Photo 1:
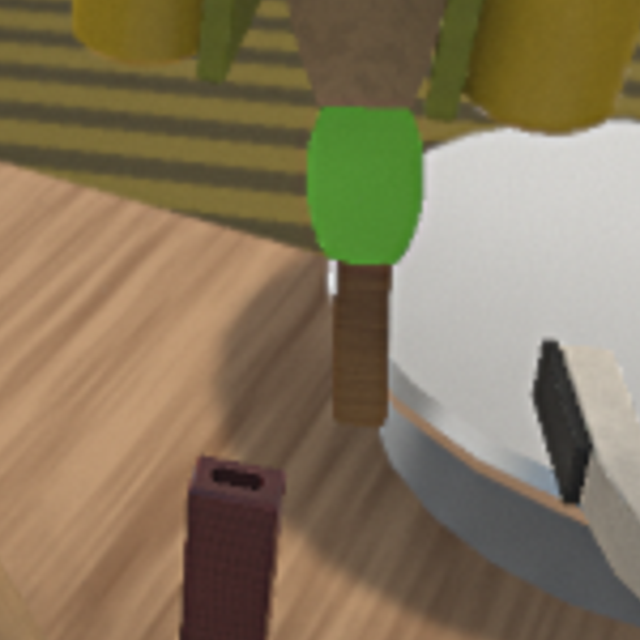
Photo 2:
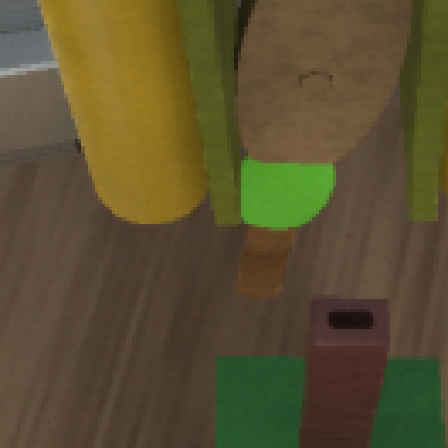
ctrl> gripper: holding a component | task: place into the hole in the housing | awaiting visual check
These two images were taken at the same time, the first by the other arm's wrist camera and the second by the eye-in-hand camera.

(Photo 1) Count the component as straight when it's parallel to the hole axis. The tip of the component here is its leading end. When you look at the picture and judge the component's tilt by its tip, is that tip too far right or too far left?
The tip is too far right.
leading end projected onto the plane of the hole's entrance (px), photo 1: (349, 497)
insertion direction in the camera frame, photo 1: [0.02, 0.83, 0.55]
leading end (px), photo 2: (257, 289)
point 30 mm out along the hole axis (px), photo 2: (372, 176)
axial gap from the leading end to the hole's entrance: 8.0 mm
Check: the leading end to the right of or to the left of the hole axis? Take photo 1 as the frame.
right
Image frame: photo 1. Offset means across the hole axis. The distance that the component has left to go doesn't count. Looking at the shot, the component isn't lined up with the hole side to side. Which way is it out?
Right
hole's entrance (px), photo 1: (237, 478)
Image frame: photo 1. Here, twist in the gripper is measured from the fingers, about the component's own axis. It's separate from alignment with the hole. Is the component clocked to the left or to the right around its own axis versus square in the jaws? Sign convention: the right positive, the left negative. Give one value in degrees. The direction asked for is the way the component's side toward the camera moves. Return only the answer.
0
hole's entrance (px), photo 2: (350, 320)
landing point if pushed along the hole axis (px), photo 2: (256, 322)
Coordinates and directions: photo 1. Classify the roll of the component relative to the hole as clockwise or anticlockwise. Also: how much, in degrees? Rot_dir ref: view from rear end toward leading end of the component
0°
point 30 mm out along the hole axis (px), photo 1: (262, 158)
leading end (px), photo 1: (359, 420)
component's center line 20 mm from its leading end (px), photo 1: (364, 195)
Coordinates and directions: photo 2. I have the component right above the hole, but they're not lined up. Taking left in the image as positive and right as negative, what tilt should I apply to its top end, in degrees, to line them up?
5°
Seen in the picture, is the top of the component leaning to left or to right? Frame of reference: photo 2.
right
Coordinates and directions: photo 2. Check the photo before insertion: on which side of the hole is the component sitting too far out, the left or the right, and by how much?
The left, 8.9 mm
